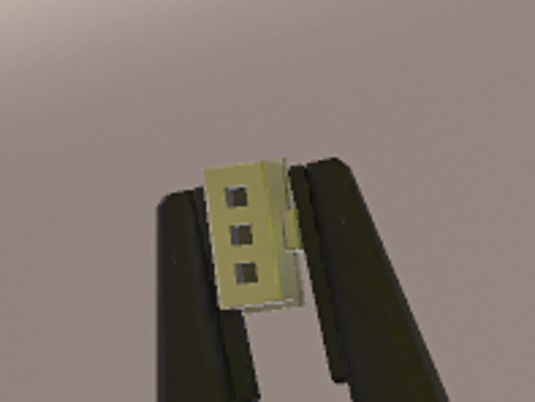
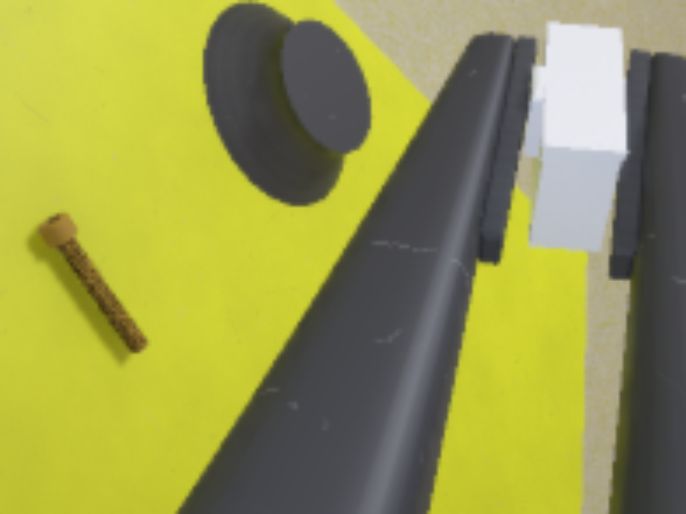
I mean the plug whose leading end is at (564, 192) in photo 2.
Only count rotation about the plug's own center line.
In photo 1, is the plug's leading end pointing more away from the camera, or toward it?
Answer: Toward
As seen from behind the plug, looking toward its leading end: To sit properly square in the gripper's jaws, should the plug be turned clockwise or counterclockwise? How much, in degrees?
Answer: 5.0° clockwise
